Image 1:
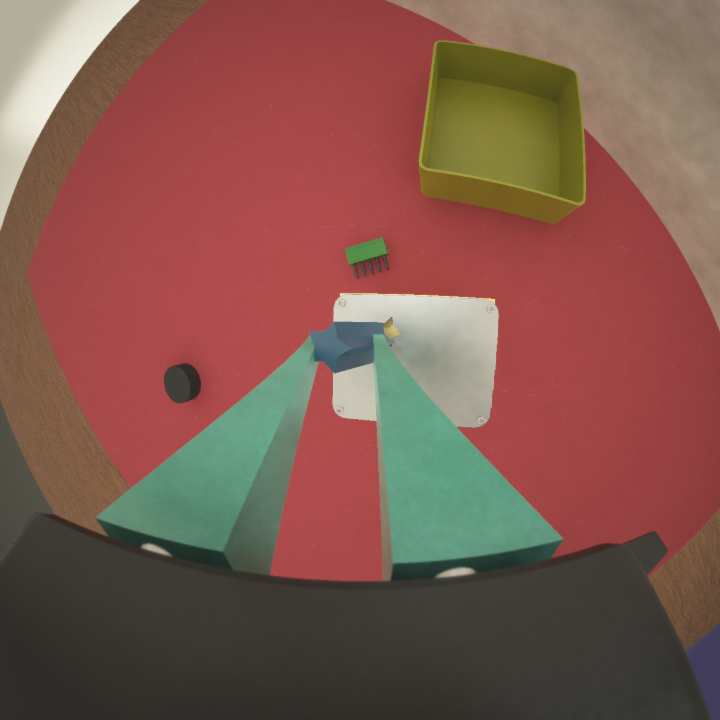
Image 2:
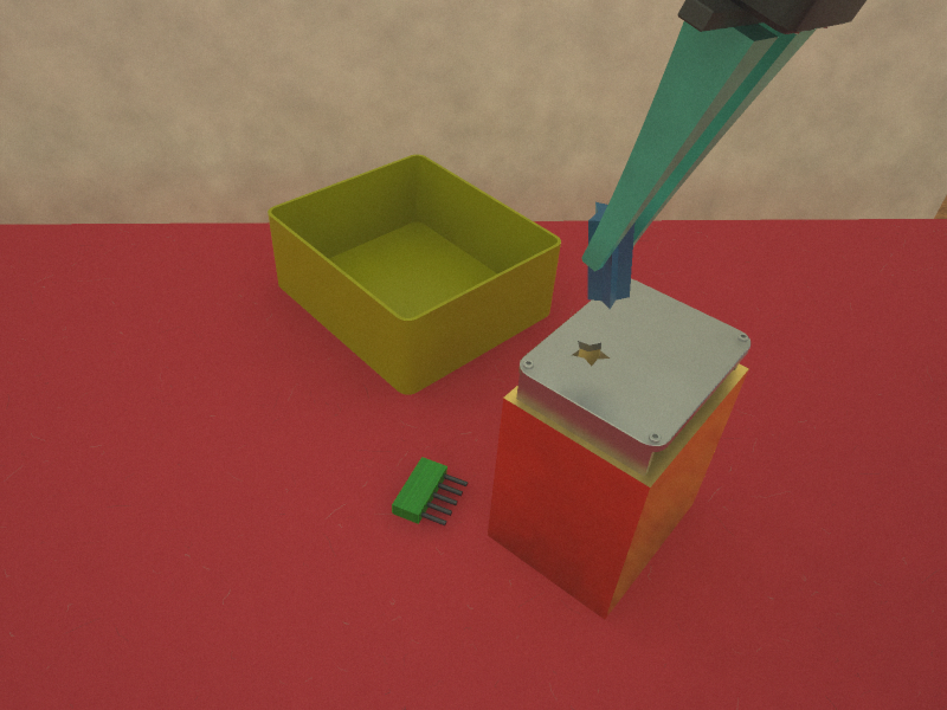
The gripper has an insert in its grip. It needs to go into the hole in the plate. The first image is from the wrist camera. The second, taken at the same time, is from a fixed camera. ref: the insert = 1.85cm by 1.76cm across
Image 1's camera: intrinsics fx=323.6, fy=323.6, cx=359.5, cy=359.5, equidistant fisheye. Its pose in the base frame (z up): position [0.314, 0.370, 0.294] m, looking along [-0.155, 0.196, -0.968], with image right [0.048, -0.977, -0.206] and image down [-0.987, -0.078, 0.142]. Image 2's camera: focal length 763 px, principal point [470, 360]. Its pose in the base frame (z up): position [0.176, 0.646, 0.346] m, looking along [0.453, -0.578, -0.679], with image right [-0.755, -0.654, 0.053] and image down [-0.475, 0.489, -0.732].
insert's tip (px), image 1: [376, 341]
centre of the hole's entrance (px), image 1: [386, 331]
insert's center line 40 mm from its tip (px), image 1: [336, 346]
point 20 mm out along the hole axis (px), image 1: [381, 334]
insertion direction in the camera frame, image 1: [0.21, -0.14, 0.97]
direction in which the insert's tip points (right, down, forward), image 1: [0.42, -0.10, 0.90]
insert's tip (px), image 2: [608, 293]
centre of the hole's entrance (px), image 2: [590, 352]
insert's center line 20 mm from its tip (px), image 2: [609, 261]
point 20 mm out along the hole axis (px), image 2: [597, 320]
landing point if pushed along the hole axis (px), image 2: [594, 355]
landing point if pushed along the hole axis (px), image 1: [386, 335]
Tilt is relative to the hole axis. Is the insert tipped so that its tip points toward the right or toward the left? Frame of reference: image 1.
Its tip points toward the right.
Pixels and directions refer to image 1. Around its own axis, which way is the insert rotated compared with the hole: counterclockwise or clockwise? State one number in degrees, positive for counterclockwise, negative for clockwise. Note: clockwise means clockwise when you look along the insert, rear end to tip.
1.5
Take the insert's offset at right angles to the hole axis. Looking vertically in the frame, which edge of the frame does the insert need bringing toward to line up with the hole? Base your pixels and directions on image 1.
The top edge
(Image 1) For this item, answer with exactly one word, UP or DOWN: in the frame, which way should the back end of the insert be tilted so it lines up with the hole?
DOWN
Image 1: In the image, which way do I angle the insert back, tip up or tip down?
Tip up
